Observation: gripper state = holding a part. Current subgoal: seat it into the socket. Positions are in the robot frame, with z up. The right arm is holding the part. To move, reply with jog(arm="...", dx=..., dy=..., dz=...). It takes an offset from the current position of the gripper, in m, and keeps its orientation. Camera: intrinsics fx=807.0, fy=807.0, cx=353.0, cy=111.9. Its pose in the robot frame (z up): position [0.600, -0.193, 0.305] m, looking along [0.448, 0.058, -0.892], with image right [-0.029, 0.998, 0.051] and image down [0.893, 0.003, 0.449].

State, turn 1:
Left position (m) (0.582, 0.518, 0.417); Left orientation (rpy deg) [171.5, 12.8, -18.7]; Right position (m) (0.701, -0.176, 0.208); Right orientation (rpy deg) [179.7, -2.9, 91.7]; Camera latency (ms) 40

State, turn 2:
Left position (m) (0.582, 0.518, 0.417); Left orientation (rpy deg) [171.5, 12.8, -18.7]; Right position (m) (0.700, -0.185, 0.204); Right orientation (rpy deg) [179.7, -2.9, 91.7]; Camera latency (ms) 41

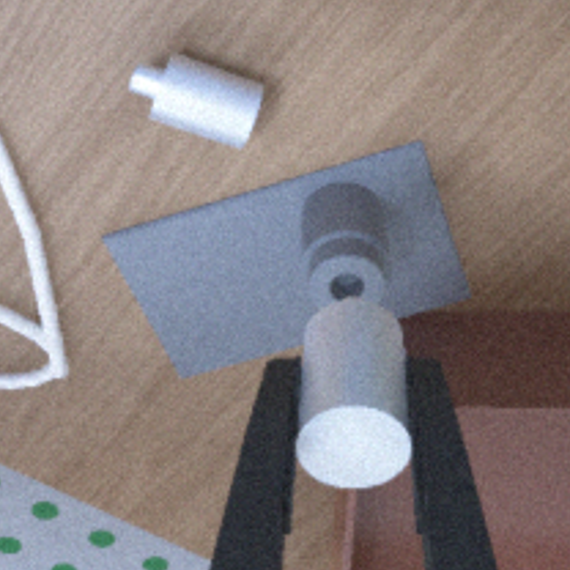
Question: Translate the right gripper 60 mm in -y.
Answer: jog(arm="right", dx=0.000, dy=-0.060, dz=0.000)

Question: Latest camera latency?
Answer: 41 ms

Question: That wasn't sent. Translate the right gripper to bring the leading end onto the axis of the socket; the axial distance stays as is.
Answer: jog(arm="right", dx=0.030, dy=0.002, dz=0.000)

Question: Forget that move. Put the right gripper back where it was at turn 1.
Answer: jog(arm="right", dx=0.001, dy=0.009, dz=0.004)
